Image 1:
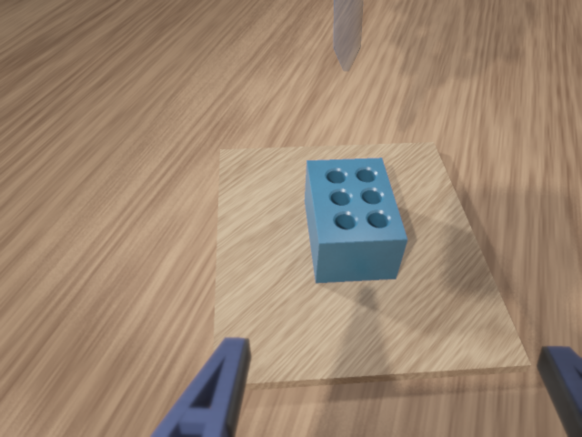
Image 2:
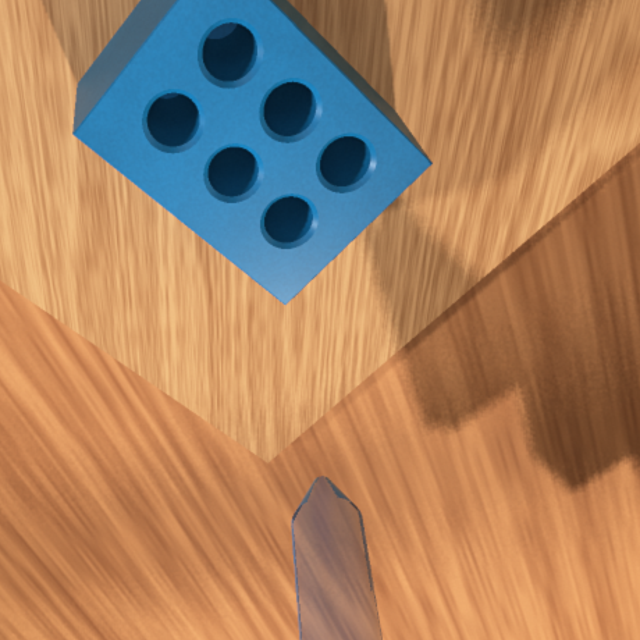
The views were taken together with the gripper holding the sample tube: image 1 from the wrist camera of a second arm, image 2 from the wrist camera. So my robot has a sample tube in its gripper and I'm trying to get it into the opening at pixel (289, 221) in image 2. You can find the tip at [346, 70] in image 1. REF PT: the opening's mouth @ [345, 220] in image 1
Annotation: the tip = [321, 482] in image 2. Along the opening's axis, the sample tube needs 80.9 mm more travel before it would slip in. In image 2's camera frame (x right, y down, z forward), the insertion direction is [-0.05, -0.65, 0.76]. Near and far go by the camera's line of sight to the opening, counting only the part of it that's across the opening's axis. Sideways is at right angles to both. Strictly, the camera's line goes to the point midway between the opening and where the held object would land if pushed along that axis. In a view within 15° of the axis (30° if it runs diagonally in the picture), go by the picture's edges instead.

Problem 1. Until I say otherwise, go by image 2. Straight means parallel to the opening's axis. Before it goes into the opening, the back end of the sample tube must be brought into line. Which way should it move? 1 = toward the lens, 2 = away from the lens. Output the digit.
2
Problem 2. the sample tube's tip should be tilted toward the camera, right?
yes
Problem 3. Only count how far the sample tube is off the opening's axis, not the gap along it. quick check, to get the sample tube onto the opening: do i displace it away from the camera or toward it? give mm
toward the camera, 1.4 mm
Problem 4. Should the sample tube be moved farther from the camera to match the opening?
No
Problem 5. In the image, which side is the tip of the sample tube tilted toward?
Right
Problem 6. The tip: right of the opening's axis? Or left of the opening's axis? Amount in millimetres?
7.9 mm left
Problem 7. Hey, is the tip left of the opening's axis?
yes
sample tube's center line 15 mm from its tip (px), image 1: [347, 30]
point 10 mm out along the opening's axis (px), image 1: [347, 206]
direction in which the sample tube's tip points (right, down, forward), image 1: [0.04, 0.74, 0.67]
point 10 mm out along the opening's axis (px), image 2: [296, 242]
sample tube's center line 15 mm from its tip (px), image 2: [330, 553]
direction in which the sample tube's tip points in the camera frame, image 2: [0.05, -0.64, 0.77]
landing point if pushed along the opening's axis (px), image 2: [255, 240]
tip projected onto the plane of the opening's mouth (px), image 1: [329, 217]
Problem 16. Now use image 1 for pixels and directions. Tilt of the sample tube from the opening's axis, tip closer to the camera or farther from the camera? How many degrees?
4 degrees closer
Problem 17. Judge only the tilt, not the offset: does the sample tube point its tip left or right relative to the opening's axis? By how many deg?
4 degrees right
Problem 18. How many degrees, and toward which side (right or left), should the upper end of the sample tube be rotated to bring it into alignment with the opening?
4° to the right
